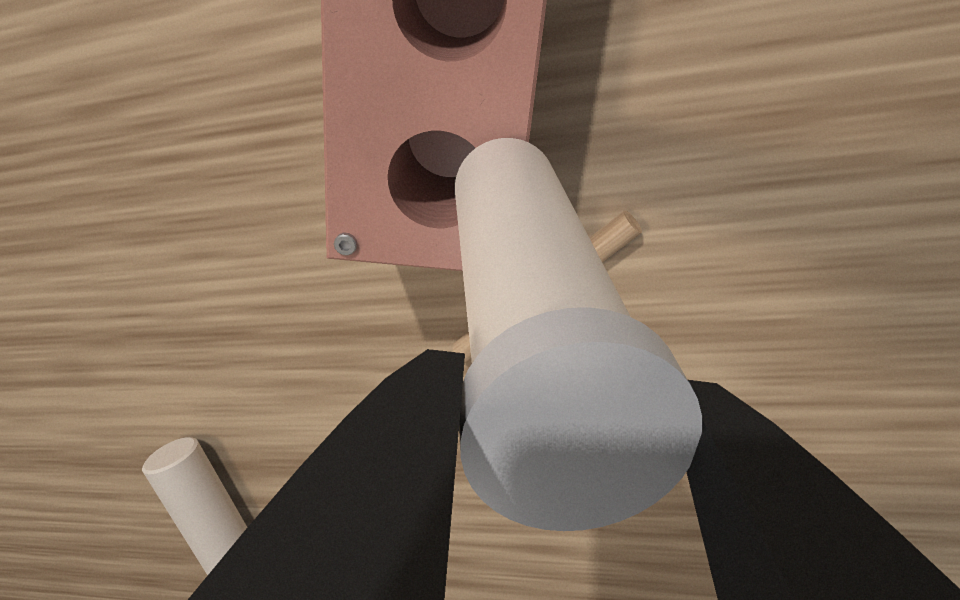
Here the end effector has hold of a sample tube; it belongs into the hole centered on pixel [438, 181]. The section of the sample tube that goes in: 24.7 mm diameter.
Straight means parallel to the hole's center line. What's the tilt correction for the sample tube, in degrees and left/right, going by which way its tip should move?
6° right
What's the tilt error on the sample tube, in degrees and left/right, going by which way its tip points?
6° left
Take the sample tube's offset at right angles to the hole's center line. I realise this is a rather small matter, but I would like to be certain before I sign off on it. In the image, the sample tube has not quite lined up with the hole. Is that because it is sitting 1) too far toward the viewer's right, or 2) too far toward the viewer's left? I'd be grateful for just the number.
1
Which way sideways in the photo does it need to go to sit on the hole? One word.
left
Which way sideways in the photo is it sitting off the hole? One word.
right
